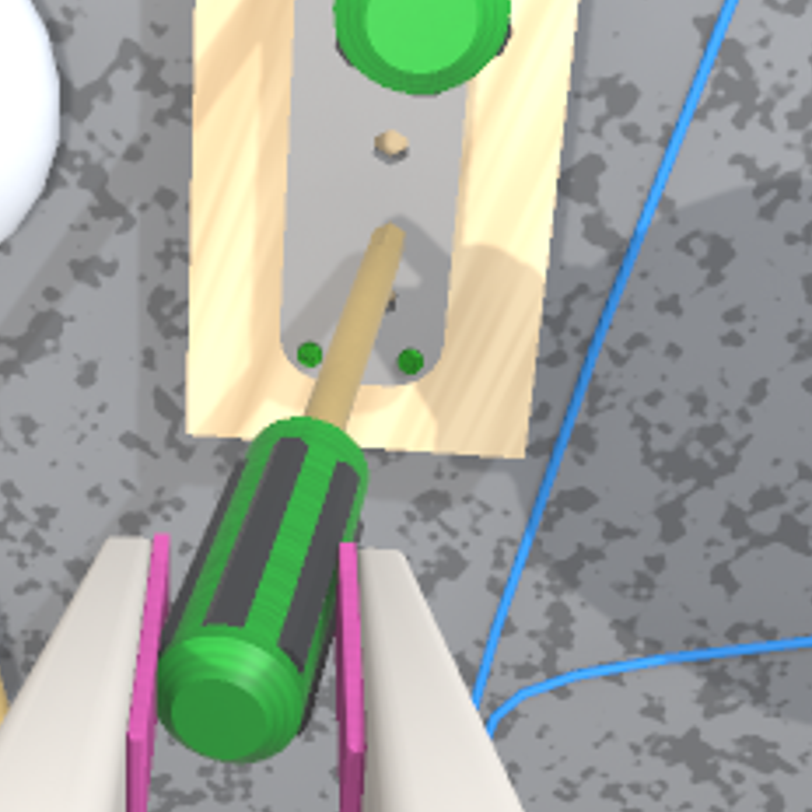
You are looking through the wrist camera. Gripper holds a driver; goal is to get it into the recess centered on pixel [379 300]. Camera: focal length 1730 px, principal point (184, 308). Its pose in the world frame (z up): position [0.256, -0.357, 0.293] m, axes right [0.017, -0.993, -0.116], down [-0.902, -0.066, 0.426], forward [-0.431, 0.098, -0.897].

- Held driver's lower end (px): (389, 238)
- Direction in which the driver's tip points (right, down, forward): [0.24, -0.41, 0.88]
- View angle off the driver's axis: 23.5°
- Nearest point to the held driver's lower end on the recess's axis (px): (379, 315)
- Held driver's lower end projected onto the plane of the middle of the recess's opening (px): (389, 224)
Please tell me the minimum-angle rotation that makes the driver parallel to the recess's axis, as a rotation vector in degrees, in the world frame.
[7, 0, 0]
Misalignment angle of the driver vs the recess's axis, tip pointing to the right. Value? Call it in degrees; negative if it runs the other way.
7.1
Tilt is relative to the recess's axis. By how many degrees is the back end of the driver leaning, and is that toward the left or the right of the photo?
7.1°, toward the left.
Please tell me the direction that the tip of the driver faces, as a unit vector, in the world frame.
[0.00, -0.12, -0.99]
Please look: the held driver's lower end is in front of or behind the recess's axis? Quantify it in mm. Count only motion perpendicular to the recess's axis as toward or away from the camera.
In front, 14.2 mm
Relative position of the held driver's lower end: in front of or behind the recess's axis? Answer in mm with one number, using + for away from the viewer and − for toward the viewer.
-14.2
